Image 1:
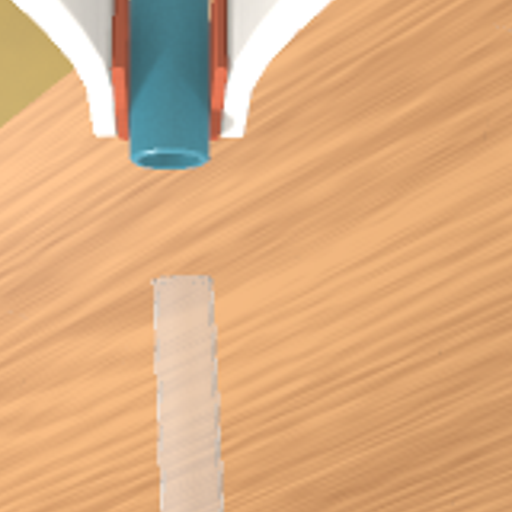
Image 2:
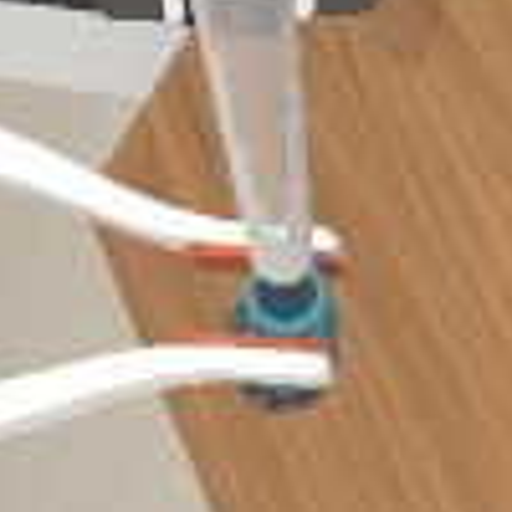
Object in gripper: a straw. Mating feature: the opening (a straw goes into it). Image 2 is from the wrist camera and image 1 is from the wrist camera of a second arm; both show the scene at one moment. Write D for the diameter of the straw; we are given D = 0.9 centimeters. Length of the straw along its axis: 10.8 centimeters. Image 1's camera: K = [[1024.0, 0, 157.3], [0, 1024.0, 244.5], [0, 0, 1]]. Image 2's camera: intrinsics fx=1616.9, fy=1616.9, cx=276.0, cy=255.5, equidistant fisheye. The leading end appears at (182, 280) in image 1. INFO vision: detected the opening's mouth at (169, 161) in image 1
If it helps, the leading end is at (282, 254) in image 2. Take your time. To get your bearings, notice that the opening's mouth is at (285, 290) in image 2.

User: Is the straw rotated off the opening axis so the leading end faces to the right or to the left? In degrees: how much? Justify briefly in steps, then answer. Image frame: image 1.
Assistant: Leading end at (182, 280)
30 mm back along its center line: (191, 486)
If it were straight, that would be at (183, 485)
The difference has a component of 7.6 px to the right
At about 6.93 px/mm, that's 7.6 / 6.93 = 1.1 mm
Its rear end leans asin(1.1 / 30) = 2° that way, so its leading end points to the left
Answer: 2° left
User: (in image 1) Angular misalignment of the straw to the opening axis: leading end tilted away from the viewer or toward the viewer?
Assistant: Away
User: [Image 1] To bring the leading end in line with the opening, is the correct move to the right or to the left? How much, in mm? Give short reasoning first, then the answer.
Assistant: Leading end at (182, 280), opening at (169, 161)
Gap along the axis ≈ 18.4 mm
Pushed straight in, it lands at (182, 159)
Its miss has a component of 12.6 px to the right
Scale that way ≈ 6.56 px/mm
Offset = 12.6 / 6.56 = 1.9 mm
Answer: 1.9 mm left
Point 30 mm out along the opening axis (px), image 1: (170, 358)
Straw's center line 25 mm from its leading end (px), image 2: (275, 207)
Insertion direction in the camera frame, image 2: [0.00, 0.20, 0.98]
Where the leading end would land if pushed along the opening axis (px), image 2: (281, 278)
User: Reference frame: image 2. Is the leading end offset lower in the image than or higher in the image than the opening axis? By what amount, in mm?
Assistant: 2.0 mm higher
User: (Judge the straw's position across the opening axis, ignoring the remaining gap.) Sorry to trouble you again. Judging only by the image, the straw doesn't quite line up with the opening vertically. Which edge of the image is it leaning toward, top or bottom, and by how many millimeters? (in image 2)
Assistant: Top, 2.0 mm
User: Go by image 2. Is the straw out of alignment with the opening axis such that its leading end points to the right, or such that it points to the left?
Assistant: Right
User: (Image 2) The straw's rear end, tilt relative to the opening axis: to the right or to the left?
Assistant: Left
